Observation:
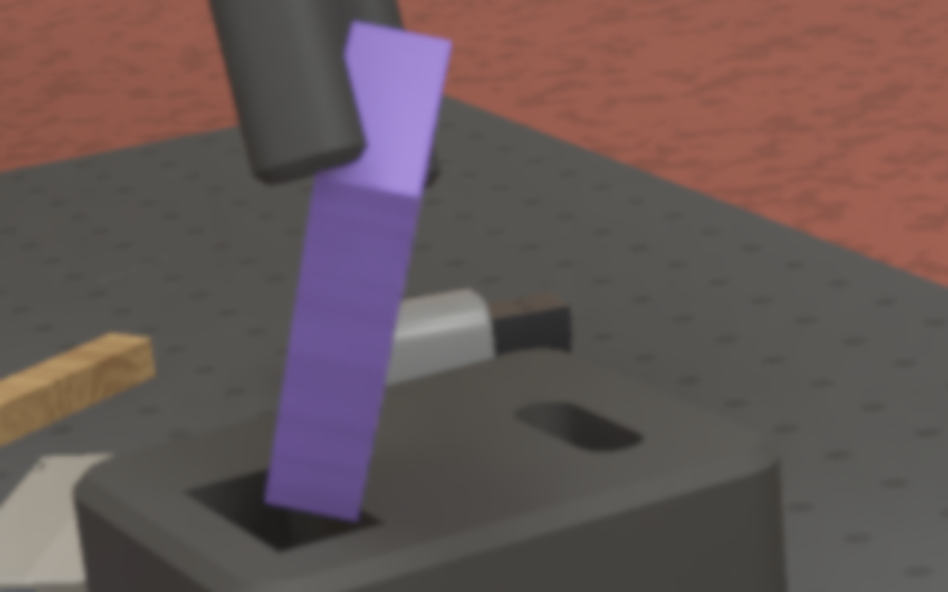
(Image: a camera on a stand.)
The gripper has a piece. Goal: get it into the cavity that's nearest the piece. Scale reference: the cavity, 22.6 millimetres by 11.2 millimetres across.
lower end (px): (328, 434)
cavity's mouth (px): (280, 507)
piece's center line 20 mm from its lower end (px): (353, 288)
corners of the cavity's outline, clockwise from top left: (180, 491), (282, 464), (386, 523), (278, 553)
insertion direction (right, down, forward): [0.11, 0.92, 0.37]
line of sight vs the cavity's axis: 70°
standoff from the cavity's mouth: 5.8 mm
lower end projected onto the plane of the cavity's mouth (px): (334, 491)
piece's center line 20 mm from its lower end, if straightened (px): (304, 233)

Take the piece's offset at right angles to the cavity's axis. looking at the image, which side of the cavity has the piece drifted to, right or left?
right

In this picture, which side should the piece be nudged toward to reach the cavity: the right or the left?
It should be nudged toward the left.

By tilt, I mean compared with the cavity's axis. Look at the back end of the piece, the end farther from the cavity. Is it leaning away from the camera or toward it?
Toward it

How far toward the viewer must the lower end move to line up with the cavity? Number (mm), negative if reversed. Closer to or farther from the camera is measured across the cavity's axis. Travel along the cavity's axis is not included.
2.6

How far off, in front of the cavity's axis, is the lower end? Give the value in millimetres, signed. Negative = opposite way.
-2.6

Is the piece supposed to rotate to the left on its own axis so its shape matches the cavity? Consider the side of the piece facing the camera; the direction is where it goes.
no

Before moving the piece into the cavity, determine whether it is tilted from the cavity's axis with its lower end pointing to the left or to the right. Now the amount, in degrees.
11° left

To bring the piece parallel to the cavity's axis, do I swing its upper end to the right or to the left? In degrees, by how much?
11° left
